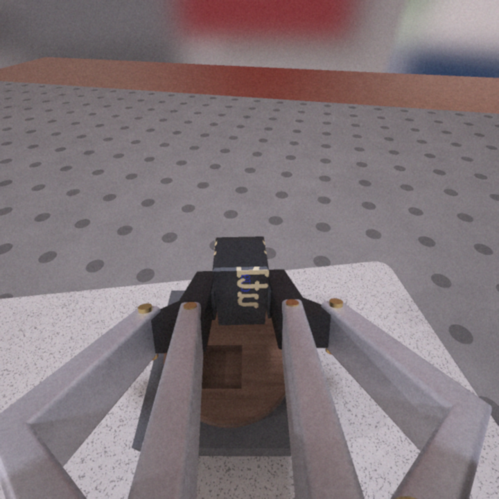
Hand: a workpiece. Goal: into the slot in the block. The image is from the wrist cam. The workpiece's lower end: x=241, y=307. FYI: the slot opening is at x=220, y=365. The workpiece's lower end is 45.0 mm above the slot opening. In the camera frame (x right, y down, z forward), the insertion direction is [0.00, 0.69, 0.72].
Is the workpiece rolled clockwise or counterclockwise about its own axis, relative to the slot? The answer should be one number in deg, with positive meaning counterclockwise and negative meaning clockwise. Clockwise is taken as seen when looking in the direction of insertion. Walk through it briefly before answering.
Across its tip, its midline runs from x=221, y=308 to x=261, y=307
Matched to the slot, that would run from x=221, y=307 to x=261, y=307
So it's rolled about 2° counterclockwise
Answer: 2
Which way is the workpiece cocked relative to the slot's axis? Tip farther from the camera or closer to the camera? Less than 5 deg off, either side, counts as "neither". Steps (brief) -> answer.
If it were straight, the workpiece would be seen about 32° from end-on
It's seen about 39° from end-on
Its tail end leans 39 - 32 = 7° farther from the camera, so its tip points closer to the camera
Answer: Closer
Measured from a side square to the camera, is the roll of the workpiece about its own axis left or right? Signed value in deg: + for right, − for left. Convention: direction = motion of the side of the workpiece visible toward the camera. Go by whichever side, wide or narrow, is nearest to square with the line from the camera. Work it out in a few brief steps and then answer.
Across its tip, its midline runs from x=221, y=308 to x=261, y=307
Square to the camera, that would run from x=221, y=308 to x=261, y=307
So it's rolled about 0°
Answer: 0
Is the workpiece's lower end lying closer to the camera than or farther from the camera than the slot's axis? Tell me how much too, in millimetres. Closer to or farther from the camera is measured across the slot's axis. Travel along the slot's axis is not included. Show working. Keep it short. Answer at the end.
Tip at x=241, y=307, slot at x=220, y=365
Gap along the axis ≈ 45.0 mm
Pushed straight in, it lands at x=242, y=346
Its miss has a component of 15.9 px farther from the camera
Scale that way ≈ 1.6 px/mm
Offset = 15.9 / 1.6 = 9.9 mm
Answer: Farther, 9.9 mm
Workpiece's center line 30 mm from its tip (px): x=240, y=263
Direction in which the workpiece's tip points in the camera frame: [0.00, 0.77, 0.64]
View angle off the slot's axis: 21 deg
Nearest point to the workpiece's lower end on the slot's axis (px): x=213, y=329
